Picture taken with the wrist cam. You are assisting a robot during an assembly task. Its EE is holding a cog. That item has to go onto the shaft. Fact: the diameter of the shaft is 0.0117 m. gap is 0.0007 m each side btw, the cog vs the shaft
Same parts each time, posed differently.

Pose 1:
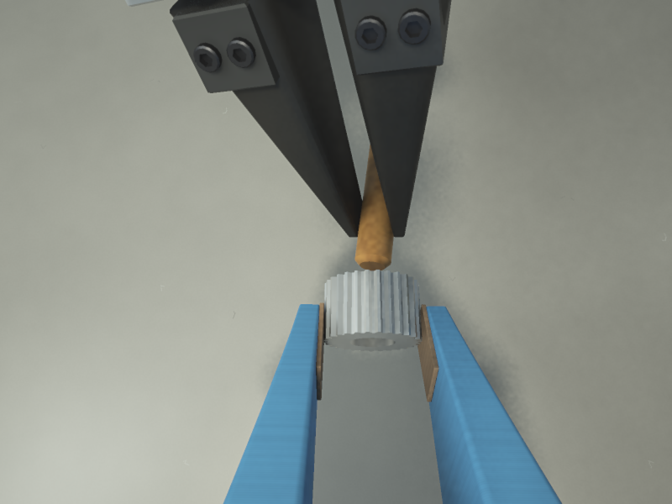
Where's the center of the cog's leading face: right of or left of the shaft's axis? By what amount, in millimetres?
Right, 0.4 mm
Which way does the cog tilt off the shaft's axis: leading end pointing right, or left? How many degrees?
Left, 7°
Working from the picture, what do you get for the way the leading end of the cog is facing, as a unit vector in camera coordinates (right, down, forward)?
[0.02, -0.92, 0.38]

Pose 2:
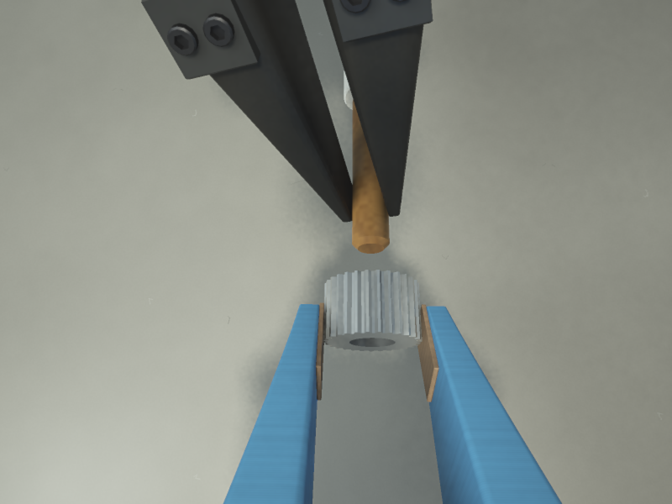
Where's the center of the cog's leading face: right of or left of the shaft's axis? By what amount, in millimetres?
0.0 mm
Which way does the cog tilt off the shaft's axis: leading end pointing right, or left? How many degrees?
0°
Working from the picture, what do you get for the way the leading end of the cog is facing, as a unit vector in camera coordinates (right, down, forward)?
[0.02, -0.92, 0.38]

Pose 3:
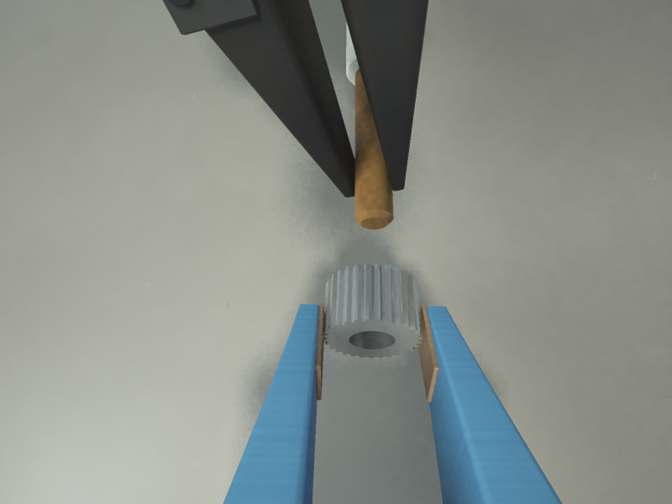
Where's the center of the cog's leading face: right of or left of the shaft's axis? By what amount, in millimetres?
Left, 1.1 mm
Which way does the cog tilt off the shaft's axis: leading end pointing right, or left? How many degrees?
Right, 1°
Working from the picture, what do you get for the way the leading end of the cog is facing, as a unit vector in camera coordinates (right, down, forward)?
[0.04, -0.83, 0.56]

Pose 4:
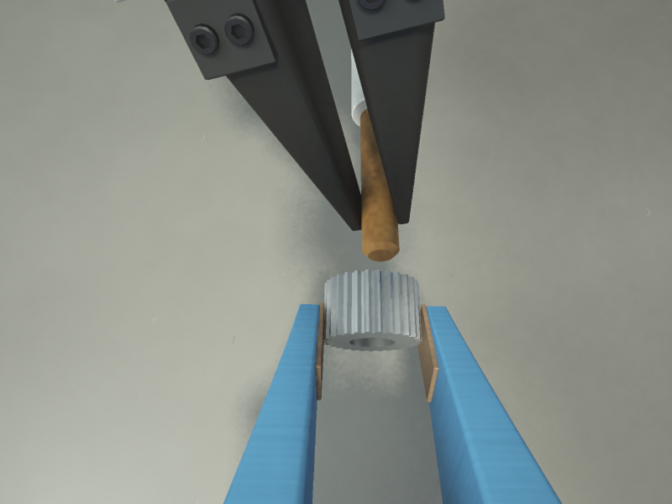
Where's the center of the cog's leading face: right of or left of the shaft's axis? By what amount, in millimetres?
Left, 3.2 mm
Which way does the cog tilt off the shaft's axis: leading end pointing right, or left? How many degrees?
Right, 1°
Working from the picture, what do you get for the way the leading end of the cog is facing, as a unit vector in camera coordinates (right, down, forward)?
[0.02, -0.92, 0.38]

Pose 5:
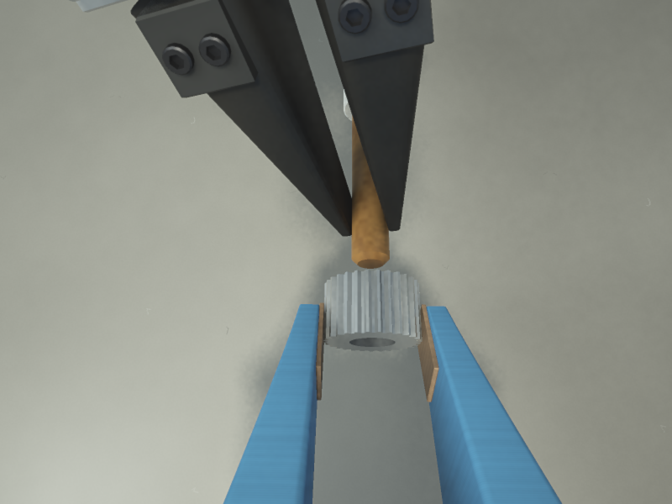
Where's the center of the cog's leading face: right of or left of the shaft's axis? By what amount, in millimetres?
Right, 0.1 mm
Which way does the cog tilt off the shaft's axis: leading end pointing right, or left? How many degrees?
0°
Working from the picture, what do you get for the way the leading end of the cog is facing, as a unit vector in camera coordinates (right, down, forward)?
[0.02, -0.92, 0.39]

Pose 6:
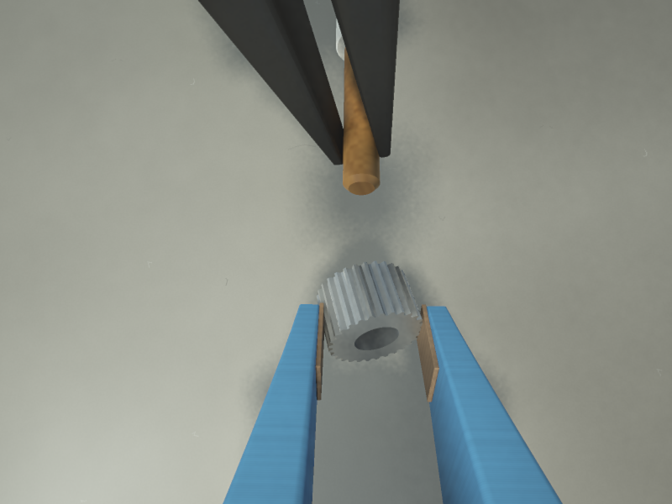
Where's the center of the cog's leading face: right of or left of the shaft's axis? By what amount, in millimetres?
Left, 0.2 mm
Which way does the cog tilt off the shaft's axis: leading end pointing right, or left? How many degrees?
Left, 14°
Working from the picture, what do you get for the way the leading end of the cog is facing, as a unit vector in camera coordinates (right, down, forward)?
[-0.22, -0.77, 0.60]

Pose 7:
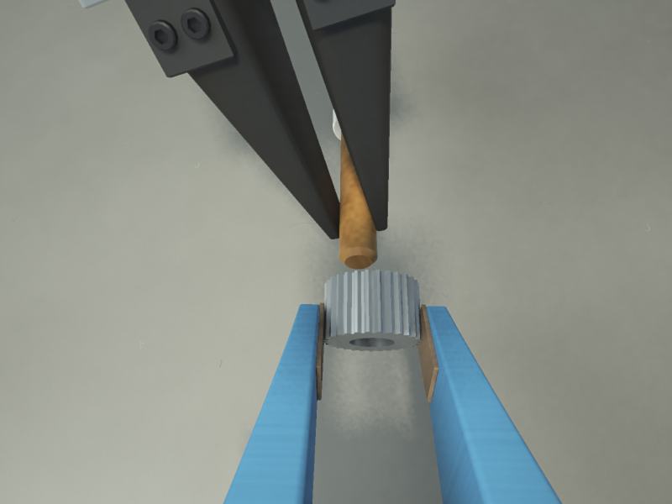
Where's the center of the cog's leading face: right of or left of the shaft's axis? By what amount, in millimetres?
Right, 3.8 mm
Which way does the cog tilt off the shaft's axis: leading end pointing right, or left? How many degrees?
Right, 1°
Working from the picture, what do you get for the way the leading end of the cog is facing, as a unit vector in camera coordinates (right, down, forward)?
[0.02, -0.92, 0.38]

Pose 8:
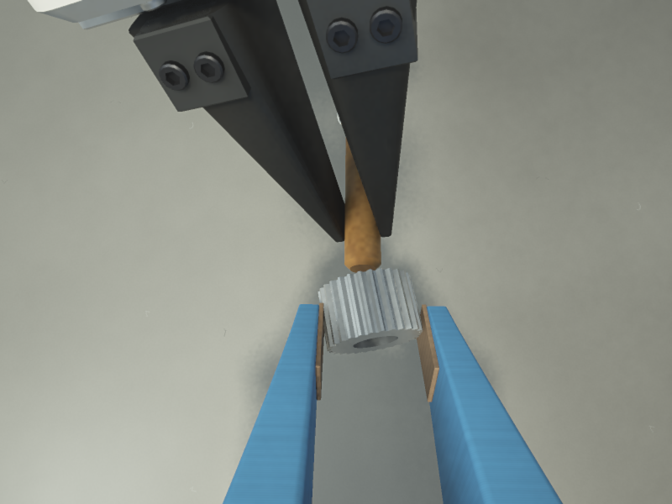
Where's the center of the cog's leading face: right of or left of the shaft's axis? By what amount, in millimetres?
Right, 0.3 mm
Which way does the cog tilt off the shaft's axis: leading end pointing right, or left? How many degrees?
Left, 11°
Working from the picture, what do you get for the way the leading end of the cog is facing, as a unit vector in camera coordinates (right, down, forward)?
[-0.17, -0.91, 0.38]
